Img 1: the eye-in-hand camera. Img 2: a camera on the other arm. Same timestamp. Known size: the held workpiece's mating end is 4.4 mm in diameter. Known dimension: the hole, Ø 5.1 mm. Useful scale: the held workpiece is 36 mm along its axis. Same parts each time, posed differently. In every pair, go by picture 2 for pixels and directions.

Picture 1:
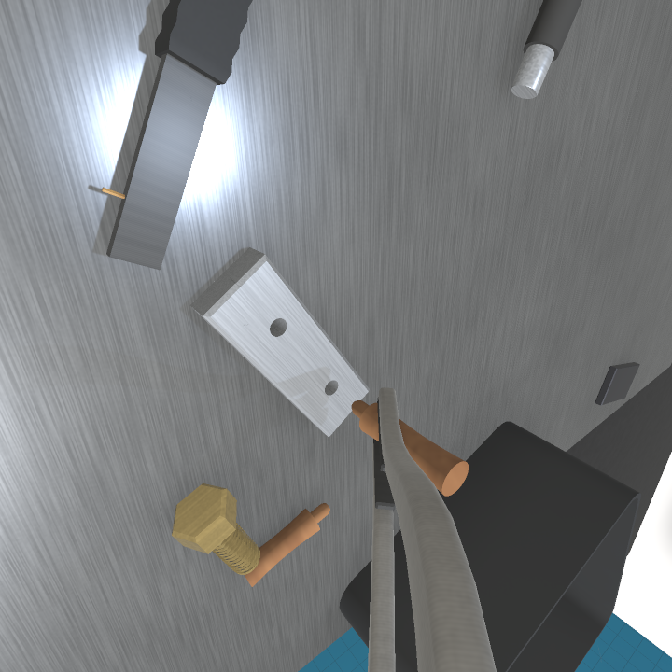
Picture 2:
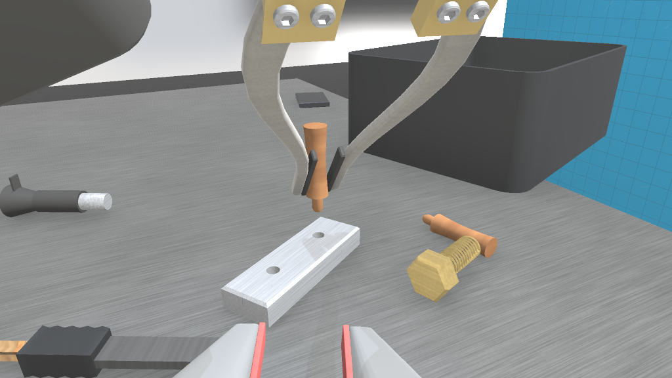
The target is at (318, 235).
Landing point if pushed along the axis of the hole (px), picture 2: (318, 235)

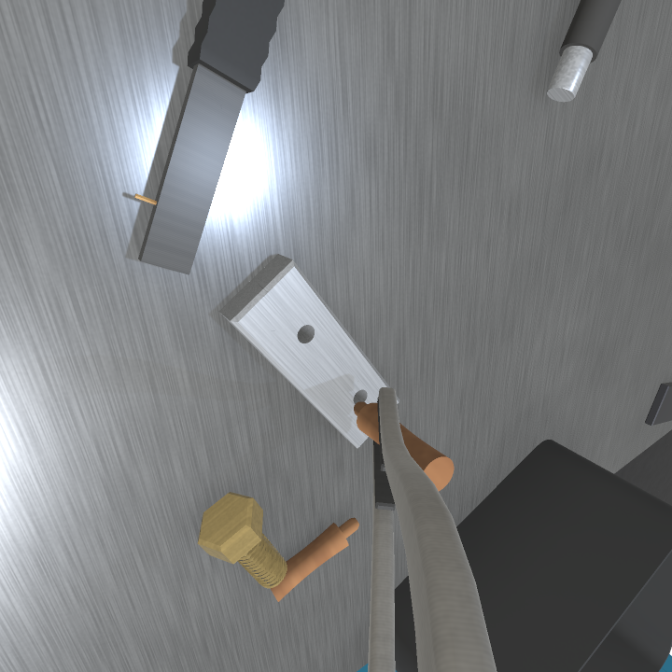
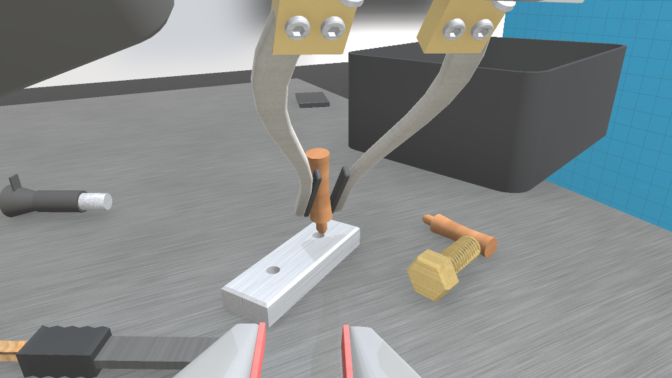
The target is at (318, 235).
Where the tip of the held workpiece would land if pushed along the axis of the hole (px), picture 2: (322, 238)

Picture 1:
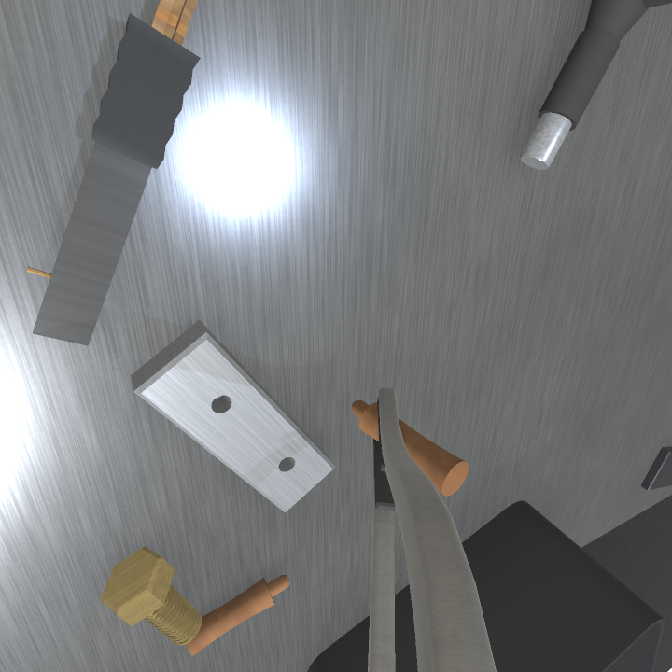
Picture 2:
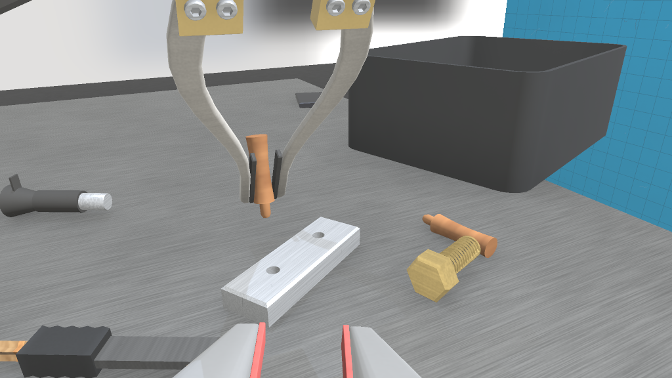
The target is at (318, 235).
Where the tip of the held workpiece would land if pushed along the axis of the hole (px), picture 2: (266, 223)
